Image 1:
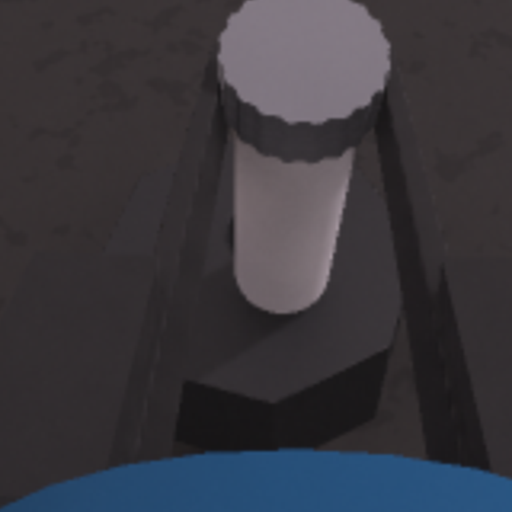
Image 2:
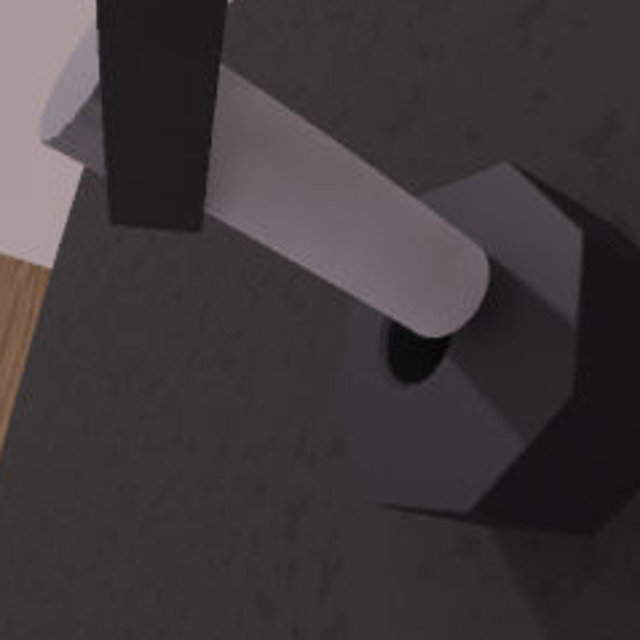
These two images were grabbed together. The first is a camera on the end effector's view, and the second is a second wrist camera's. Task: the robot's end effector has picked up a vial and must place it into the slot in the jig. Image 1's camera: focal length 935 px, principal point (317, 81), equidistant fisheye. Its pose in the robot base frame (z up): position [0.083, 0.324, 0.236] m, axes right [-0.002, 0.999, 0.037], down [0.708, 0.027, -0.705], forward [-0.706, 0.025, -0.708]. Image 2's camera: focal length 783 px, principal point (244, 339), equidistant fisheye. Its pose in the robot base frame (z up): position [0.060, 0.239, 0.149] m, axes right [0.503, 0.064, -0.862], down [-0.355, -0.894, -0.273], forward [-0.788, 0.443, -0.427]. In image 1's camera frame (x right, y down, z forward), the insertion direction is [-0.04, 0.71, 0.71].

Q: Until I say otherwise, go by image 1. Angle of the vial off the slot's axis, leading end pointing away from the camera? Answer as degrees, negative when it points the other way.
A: 9.6

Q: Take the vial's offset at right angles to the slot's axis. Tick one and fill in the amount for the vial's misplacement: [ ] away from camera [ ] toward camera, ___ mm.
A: Toward camera, 16 mm

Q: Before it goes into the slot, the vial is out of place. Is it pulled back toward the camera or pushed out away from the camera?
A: Pulled back

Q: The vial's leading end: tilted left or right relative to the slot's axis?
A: Left

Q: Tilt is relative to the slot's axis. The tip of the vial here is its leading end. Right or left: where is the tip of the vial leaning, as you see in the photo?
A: left

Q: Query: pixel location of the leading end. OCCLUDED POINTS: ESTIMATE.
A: (281, 271)

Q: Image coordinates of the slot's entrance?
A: (274, 229)

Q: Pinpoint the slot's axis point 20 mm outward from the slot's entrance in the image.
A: (274, 179)

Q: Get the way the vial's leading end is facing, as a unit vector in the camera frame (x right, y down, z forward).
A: [-0.08, 0.58, 0.81]

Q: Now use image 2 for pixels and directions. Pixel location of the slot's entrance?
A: (414, 331)

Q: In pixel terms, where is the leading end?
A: (448, 289)

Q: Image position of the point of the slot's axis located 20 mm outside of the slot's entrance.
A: (343, 305)

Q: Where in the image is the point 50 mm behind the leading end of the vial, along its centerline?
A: (270, 174)

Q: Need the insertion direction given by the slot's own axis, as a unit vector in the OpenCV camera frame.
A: [0.86, 0.27, 0.43]

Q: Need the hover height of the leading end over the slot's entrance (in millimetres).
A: 4 mm

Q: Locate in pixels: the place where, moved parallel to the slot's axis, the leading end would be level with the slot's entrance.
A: (462, 295)

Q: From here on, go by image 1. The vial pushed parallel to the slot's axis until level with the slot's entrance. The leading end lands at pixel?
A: (281, 281)

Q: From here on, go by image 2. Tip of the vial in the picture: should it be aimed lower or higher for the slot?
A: higher

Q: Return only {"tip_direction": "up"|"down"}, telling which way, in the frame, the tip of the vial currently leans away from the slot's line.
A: {"tip_direction": "down"}

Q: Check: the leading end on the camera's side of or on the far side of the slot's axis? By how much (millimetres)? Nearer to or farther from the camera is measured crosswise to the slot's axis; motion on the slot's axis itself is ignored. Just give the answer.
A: Camera's side, 11 mm
